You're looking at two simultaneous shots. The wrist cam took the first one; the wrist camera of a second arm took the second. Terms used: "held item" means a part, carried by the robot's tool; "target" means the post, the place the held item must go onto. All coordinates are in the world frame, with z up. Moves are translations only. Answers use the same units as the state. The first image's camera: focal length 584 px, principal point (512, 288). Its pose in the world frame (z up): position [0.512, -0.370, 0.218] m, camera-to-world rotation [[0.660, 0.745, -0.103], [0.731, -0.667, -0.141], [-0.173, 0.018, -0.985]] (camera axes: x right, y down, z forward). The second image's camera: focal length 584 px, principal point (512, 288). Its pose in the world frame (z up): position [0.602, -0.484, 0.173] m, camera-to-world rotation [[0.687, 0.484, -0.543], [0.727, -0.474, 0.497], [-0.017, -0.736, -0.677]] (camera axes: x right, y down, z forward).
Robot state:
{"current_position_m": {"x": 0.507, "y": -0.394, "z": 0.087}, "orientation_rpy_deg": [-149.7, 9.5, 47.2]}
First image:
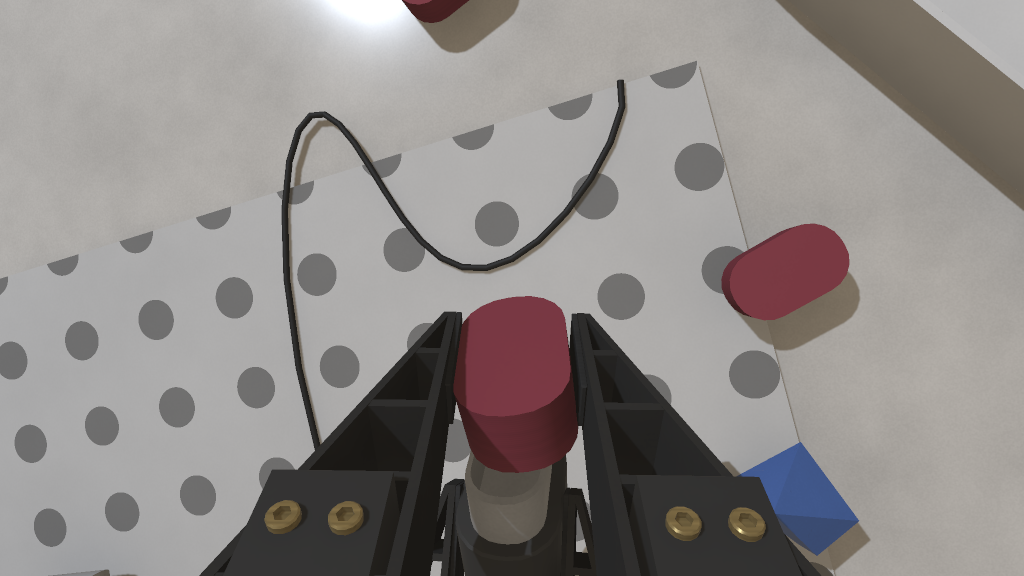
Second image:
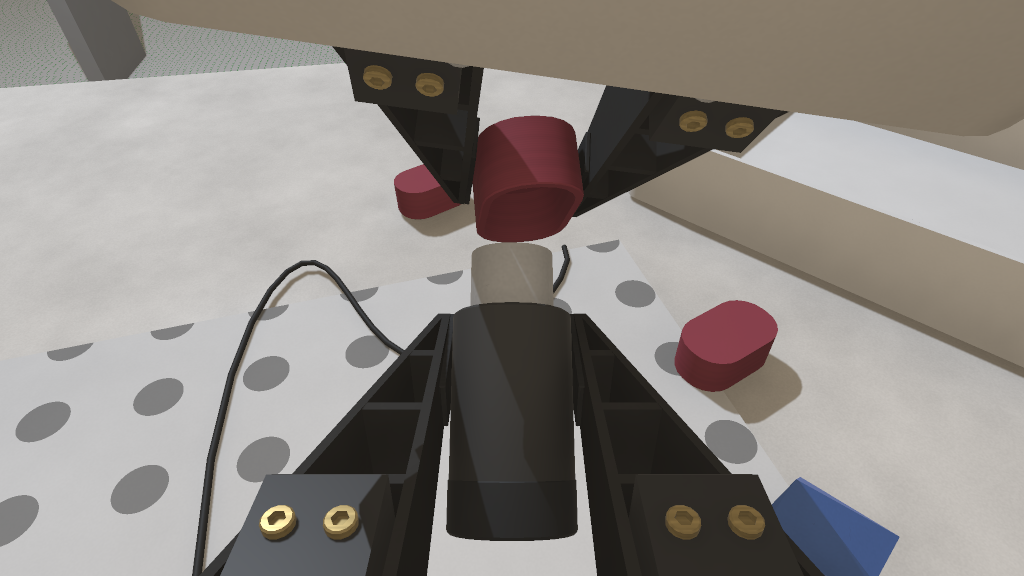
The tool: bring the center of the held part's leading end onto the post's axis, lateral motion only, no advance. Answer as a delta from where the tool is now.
{"x": -0.002, "y": -0.003, "z": 0.001}
